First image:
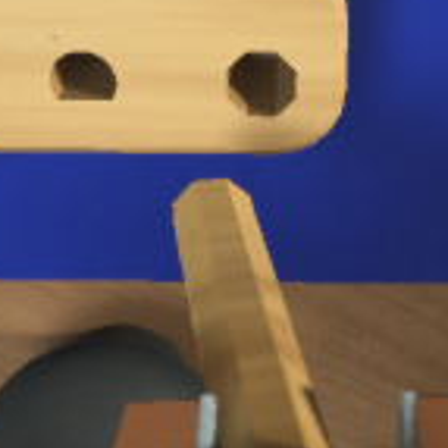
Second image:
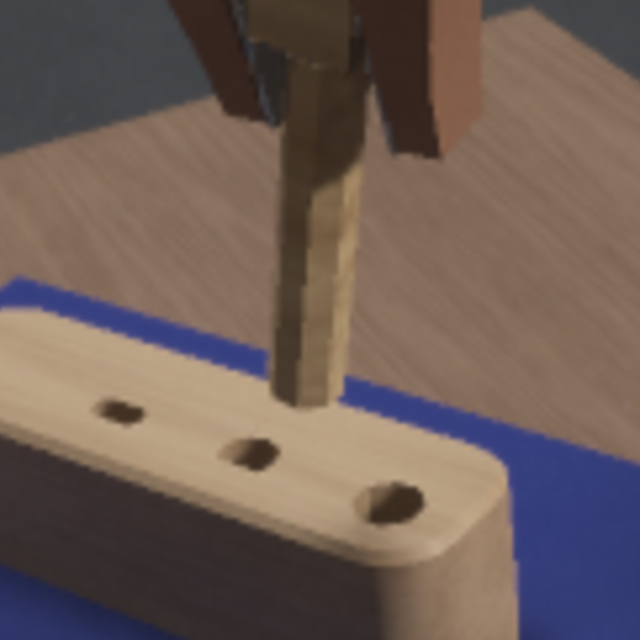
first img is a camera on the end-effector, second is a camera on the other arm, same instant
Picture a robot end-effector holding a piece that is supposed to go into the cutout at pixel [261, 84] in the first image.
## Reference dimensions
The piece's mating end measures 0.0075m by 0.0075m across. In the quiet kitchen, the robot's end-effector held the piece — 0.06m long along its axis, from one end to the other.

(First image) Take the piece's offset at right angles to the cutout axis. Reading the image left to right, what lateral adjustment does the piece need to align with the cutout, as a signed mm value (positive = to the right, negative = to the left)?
+3.7 mm

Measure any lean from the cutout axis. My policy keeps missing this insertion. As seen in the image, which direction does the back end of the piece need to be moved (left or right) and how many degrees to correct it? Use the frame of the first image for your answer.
Left, 11 degrees

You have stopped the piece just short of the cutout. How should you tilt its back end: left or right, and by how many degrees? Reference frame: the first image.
Left, 11°

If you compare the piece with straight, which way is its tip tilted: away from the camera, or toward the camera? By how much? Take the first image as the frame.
Away from the camera, 2 degrees

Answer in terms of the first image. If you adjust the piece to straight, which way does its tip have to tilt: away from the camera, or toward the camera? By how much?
Toward the camera, 2 degrees

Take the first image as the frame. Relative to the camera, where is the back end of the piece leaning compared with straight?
Toward the camera

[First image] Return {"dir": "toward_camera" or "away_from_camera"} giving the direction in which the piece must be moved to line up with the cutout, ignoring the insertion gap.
{"dir": "toward_camera"}

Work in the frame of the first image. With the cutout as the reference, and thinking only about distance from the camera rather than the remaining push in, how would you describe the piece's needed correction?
Closer to the camera
